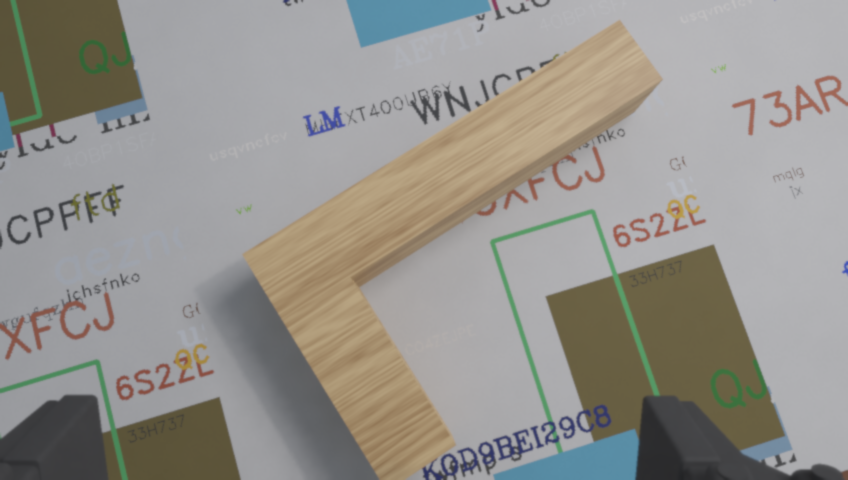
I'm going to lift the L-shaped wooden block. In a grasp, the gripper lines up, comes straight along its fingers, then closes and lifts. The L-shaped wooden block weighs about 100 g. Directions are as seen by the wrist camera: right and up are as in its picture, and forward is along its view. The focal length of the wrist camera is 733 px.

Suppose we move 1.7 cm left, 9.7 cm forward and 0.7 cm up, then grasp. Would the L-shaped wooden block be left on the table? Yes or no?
No

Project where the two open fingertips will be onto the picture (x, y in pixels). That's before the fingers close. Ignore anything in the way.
[181, 345] and [504, 346]
